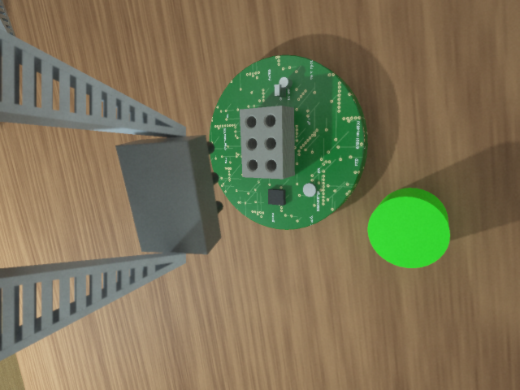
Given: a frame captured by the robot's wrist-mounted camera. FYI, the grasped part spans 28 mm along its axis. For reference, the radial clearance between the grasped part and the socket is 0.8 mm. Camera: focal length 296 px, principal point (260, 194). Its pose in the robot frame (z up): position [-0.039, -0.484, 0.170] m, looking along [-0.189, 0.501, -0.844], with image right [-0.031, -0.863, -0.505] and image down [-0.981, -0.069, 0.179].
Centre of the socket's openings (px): (260, 143)
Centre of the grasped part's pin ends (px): (199, 178)
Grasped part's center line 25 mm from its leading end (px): (166, 199)
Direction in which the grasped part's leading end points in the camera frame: [0.25, -0.32, 0.91]
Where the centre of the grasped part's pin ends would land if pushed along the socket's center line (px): (265, 165)
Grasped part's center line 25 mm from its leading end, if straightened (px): (148, 188)
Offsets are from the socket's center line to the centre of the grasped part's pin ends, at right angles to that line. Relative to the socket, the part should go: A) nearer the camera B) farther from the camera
B
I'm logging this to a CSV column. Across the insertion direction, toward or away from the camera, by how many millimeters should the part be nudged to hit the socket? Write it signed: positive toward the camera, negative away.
-1.3
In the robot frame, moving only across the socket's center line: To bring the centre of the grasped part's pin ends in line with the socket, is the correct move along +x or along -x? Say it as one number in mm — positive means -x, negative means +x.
-12.0
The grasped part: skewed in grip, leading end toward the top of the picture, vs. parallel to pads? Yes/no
Yes
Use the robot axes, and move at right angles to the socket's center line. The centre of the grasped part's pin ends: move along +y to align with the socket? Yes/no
Yes
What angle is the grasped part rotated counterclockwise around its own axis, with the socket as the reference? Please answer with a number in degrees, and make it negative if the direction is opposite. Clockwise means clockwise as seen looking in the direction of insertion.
1
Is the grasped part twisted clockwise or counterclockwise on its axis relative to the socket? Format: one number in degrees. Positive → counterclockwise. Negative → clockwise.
1
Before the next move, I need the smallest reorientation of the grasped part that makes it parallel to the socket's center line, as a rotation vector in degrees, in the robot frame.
[-16, 8, 0]
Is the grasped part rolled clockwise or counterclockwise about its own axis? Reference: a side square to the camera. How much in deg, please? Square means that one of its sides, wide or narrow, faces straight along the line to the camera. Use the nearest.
Clockwise, 27°
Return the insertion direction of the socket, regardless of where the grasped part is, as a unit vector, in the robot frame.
[0.00, 0.00, -1.00]
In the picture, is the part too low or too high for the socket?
It's too low in the picture.
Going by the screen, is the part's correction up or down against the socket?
The correction is up on the screen.
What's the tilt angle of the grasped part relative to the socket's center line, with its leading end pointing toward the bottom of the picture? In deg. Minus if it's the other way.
-9
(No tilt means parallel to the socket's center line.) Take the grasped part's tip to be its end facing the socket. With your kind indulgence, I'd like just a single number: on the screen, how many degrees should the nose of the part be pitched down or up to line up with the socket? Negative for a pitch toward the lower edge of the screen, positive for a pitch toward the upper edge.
-9°
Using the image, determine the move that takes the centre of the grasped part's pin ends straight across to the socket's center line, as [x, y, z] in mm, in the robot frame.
[12.0, 2.6, 0.0]
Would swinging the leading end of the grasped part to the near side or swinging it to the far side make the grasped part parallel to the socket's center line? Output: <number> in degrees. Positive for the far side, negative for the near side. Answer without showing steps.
-15
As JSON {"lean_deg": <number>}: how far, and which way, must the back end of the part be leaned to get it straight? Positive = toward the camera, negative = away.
{"lean_deg": -15}
